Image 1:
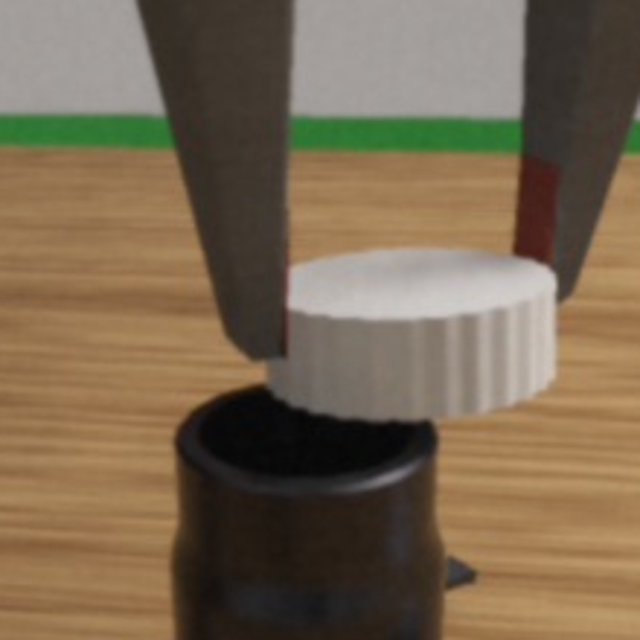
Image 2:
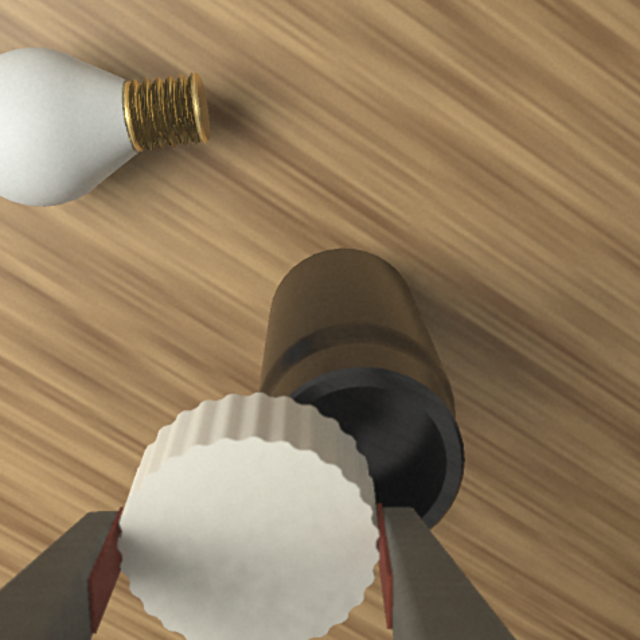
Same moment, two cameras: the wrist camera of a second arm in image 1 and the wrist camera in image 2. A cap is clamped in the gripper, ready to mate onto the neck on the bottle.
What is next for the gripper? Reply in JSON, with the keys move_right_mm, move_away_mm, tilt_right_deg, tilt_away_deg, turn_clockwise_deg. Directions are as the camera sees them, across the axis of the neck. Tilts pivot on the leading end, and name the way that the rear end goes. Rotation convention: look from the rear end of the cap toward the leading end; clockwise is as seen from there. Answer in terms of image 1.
{"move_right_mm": -14.4, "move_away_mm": -12.9, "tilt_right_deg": 2, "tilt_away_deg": -5, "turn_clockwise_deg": 0}
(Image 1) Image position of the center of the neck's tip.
(305, 428)
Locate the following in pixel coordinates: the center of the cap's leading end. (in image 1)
(407, 373)
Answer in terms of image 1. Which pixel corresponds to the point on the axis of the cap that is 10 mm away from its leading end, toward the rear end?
(406, 306)
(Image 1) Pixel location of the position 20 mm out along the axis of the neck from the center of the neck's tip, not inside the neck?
(304, 291)
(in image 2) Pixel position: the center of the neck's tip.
(361, 466)
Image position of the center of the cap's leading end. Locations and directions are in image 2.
(254, 498)
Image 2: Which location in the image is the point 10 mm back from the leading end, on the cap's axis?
(250, 535)
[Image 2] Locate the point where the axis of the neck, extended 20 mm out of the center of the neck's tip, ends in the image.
(369, 528)
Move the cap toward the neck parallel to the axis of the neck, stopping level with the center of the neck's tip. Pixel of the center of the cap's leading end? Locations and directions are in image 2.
(255, 489)
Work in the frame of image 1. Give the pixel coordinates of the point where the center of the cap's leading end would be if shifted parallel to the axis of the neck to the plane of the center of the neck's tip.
(407, 391)
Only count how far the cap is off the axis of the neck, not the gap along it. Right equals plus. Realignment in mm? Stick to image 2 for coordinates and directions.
19 mm
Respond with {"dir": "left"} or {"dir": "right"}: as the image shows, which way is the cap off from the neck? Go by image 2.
{"dir": "left"}
